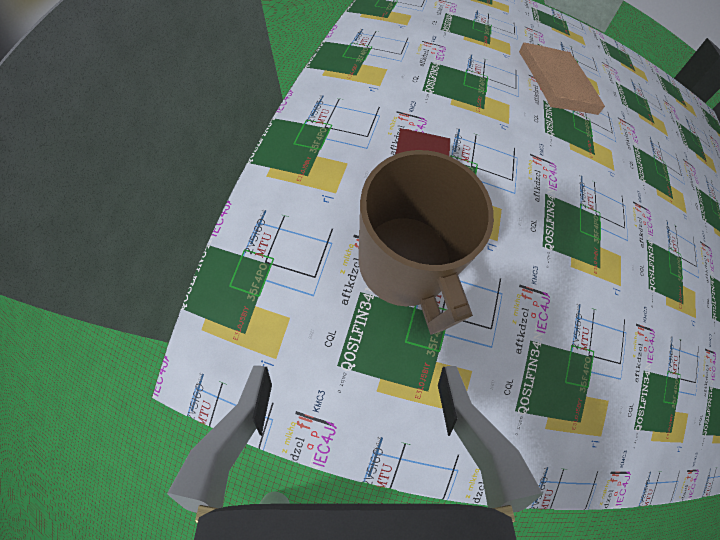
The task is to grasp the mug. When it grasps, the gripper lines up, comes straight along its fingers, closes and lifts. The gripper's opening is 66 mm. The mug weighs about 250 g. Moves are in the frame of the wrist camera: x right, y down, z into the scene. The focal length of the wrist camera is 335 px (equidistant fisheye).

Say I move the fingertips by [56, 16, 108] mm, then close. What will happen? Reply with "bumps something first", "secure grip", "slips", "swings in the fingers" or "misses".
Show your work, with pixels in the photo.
Open fingertips: [389, 351] and [477, 348]
Their height above the table: 34 mm
Way in: clear.
Between the pads: nothing. They close 14 mm short of it.
Answer: misses

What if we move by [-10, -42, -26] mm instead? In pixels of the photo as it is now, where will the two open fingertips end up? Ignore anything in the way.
[212, 265] and [430, 265]

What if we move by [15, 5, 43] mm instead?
[319, 361] and [447, 359]

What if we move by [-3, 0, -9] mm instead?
[255, 382] and [436, 383]
